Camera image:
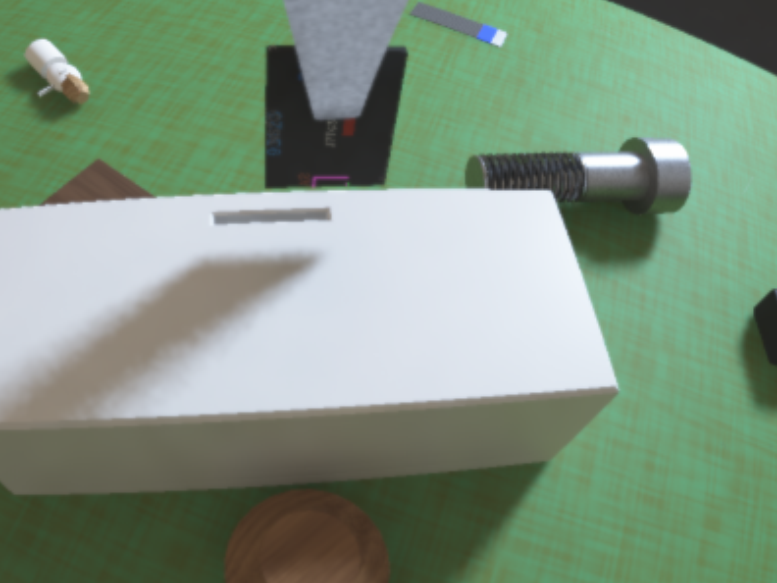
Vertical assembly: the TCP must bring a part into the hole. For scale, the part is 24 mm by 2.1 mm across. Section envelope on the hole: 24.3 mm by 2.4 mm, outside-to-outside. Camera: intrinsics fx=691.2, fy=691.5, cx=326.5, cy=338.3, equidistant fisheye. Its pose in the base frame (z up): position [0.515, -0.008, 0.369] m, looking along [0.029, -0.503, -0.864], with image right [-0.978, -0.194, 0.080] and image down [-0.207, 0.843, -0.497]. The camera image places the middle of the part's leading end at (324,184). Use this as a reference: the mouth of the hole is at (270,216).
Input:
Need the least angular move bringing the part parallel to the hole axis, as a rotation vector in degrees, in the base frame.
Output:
[-4, -1, 0]

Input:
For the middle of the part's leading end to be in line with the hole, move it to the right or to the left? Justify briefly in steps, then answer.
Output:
Lower end at (324,184), hole at (270,216)
Gap along the axis ≈ 10.3 mm
Pushed straight in, it lands at (321,216)
Its miss has a component of 50.2 px to the right
Scale that way ≈ 4.74 px/mm
Offset = 50.2 / 4.74 = 10.6 mm
Final answer: left

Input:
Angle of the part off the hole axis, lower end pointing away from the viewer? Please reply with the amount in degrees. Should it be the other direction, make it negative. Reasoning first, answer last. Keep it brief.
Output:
If it were straight, the part would be seen about 43° from end-on
It's seen about 47° from end-on
Its back end leans 47 - 43 = 4° away from the viewer, so its lower end points toward the viewer
Final answer: -4

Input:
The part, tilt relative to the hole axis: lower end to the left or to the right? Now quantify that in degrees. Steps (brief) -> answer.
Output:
Lower end at (324,184)
10 mm back along its center line: (328,145)
If it were straight, that would be at (328,148)
The difference has a component of 0.6 px to the left
At about 5.29 px/mm, that's 0.6 / 5.29 = 0.1 mm
Its back end leans asin(0.1 / 10) = 1° that way, so its lower end points to the right
Final answer: 1 deg right

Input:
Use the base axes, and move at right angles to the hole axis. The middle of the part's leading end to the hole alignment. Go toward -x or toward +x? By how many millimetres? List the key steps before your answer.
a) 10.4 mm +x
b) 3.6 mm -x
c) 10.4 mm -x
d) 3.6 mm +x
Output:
Move to the right ≈ -10.6 mm, along [-0.99, -0.17, 0.00]
Move away from the viewer ≈ -0.7 mm, along [0.17, -0.99, 0.00]
x: -10.6 × -0.99 + -0.7 × 0.17 = 10.4 mm
Final answer: a

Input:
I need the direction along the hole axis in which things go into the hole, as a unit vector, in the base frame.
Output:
[0.00, 0.00, -1.00]

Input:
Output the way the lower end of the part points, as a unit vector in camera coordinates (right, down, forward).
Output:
[-0.07, 0.56, 0.82]

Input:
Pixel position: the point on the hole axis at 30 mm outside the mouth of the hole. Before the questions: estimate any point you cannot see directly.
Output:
(273,108)
